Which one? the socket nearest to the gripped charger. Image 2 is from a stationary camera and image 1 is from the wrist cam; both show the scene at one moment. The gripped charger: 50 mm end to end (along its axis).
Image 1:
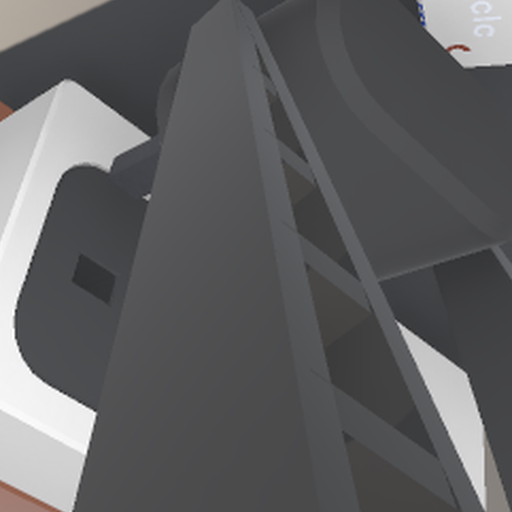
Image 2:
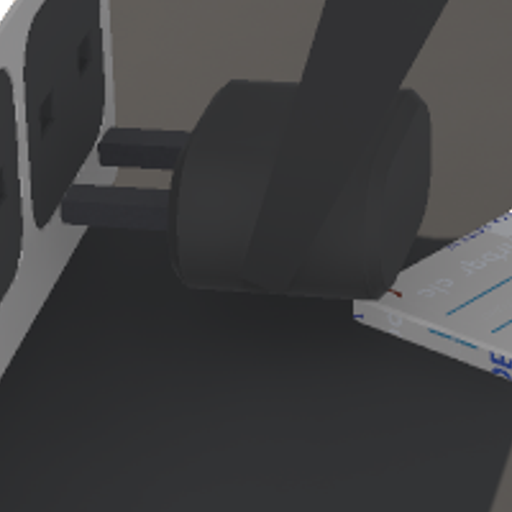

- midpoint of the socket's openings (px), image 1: [151, 313]
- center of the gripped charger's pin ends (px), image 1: [173, 217]
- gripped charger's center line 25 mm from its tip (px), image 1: [290, 166]
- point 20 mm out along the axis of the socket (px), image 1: [247, 278]
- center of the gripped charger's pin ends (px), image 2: [83, 174]
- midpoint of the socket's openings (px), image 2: [66, 83]
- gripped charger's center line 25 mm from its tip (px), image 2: [241, 184]
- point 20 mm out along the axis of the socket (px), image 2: [193, 90]
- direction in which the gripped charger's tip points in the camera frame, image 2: [-0.93, -0.06, 0.36]
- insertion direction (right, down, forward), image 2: [-0.93, -0.07, 0.35]
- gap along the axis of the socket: 1.6 mm
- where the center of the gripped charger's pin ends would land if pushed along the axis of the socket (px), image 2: [74, 173]
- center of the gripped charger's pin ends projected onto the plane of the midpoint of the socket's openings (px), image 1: [166, 220]
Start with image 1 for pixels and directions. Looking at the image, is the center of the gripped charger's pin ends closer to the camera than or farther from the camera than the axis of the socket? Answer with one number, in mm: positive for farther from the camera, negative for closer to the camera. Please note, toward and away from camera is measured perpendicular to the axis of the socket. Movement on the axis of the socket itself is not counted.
10.5
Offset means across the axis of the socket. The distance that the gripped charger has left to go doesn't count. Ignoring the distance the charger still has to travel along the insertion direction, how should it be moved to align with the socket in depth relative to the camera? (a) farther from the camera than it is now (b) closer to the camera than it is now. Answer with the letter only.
b
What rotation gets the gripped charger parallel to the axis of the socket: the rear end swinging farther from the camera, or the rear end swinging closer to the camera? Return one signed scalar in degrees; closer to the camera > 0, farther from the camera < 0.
0
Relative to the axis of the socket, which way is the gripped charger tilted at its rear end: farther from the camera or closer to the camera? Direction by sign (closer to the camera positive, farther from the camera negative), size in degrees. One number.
0
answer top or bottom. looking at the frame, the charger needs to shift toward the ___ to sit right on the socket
bottom
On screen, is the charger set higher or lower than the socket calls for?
higher
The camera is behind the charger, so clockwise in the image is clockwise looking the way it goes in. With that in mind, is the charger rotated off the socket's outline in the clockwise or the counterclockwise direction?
It's rotated off in the clockwise direction.
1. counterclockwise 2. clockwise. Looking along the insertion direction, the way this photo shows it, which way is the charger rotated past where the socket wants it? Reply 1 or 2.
2
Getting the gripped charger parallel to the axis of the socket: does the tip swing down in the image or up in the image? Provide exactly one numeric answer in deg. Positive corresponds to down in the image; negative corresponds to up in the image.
1
